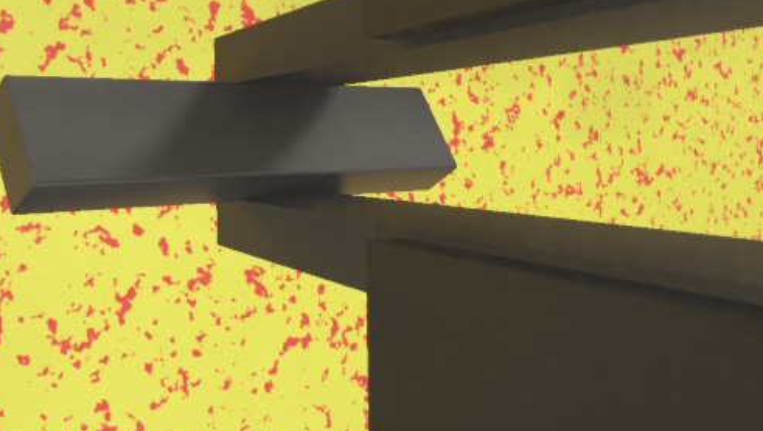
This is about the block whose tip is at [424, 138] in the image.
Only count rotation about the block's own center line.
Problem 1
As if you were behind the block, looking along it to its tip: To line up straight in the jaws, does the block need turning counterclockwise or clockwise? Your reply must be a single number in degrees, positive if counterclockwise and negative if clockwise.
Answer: -31
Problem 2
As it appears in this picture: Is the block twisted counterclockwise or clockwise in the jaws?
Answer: Counterclockwise
